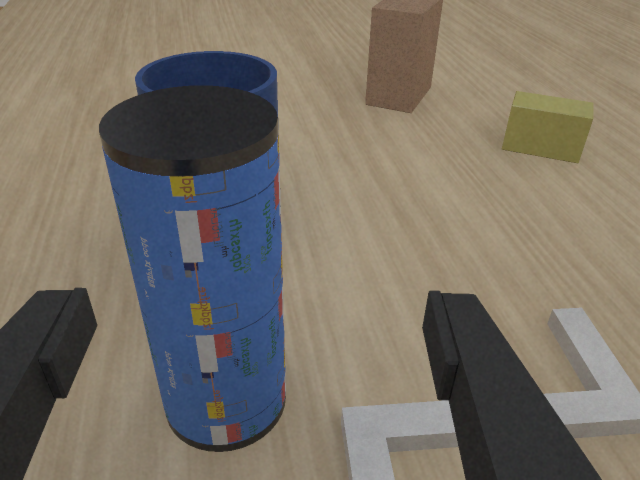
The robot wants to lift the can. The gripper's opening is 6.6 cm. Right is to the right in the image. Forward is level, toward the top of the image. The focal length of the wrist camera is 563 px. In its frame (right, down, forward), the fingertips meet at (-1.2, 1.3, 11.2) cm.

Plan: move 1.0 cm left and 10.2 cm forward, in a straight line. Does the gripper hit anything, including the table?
Yes

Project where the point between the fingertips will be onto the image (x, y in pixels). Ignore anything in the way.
(254, 102)

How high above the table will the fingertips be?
12.9 cm

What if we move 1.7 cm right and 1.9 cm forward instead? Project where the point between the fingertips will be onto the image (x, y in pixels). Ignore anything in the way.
(340, 251)

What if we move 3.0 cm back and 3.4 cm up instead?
(225, 268)

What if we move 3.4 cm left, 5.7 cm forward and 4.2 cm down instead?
(174, 277)

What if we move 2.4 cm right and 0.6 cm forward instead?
(379, 289)
